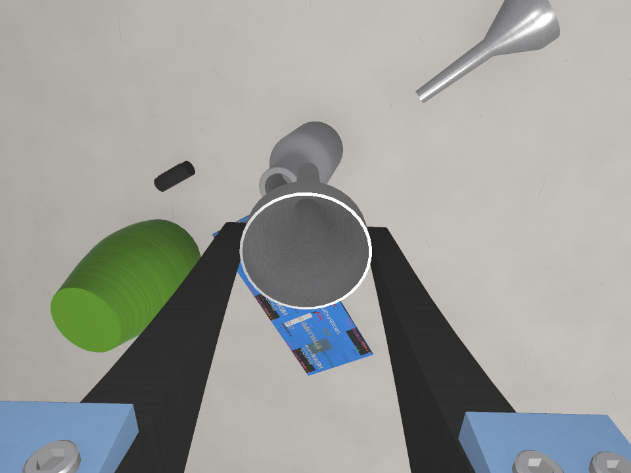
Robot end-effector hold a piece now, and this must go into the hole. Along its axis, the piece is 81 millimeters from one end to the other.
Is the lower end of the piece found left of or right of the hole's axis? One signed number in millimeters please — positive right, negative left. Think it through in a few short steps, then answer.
Leading end at (308, 172), hole at (279, 188)
Gap along the axis ≈ 27.0 mm
Pushed straight in, it lands at (319, 159)
Its miss has a component of 40.6 px right
Scale that way ≈ 1.81 px/mm
Offset = 40.6 / 1.81 = 22.4 mm
=> 22.4
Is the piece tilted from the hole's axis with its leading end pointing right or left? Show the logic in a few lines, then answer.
Leading end at (308, 172)
50 mm back along its center line: (307, 213)
If it were straight, that would be at (278, 208)
The difference has a component of 27.8 px right
At about 2.73 px/mm, that's 27.8 / 2.73 = 10.2 mm
Its tail end leans asin(10.2 / 50) = 12° that way, so its leading end points left
=> left
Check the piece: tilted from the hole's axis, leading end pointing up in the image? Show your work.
Leading end at (308, 172)
50 mm back along its center line: (307, 213)
If it were straight, that would be at (278, 208)
The difference has a component of 3.6 px down in the image
At about 2.64 px/mm, that's 3.6 / 2.64 = 1.4 mm
Its tail end leans asin(1.4 / 50) = 2° that way, so its leading end points up in the image
=> yes
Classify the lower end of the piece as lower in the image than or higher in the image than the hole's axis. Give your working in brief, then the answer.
Leading end at (308, 172), hole at (279, 188)
Gap along the axis ≈ 27.0 mm
Pushed straight in, it lands at (319, 159)
Its miss has a component of 31.2 px up in the image
Scale that way ≈ 1.81 px/mm
Offset = 31.2 / 1.81 = 17.2 mm
=> higher
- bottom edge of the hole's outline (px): (279, 202)
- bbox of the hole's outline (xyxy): [264, 173, 294, 202]
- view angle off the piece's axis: 17°
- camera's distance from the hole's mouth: 22.8 cm
